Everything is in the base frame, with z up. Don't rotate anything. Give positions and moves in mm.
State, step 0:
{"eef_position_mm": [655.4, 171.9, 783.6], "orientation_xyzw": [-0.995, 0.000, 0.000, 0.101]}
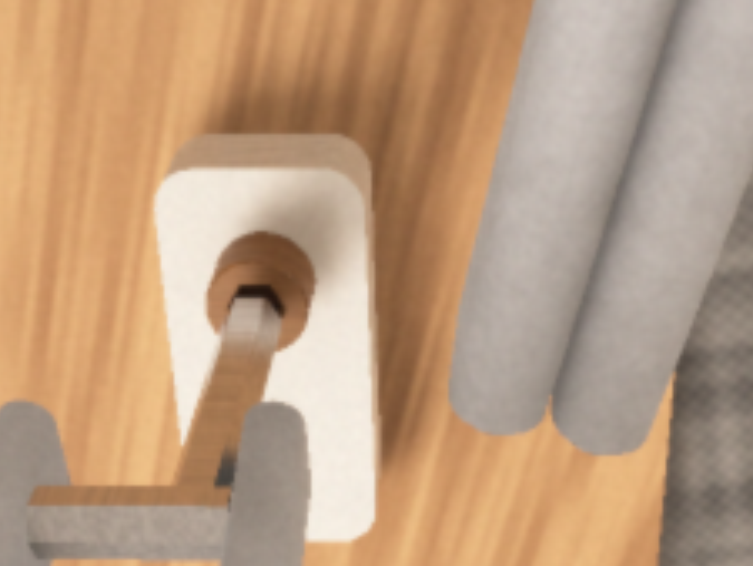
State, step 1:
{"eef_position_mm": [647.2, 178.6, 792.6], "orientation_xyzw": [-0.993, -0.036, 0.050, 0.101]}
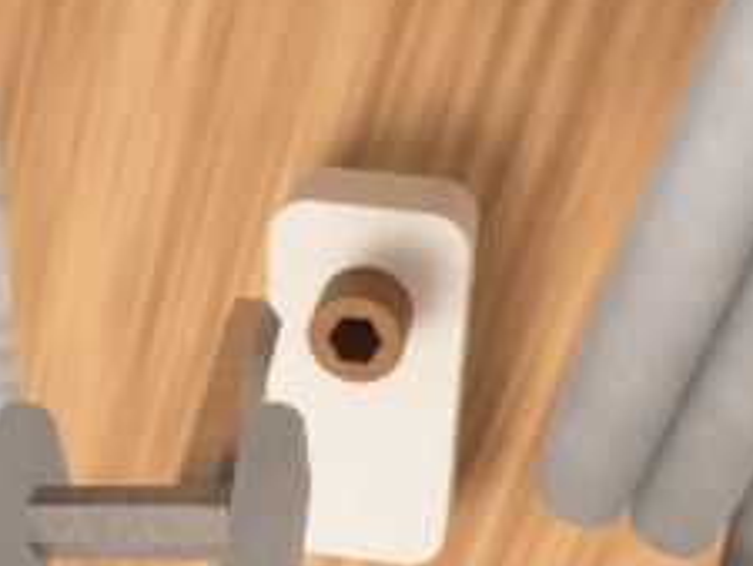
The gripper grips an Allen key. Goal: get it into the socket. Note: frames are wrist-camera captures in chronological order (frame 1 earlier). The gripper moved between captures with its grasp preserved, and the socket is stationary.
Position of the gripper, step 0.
[655.4, 171.9, 783.6]
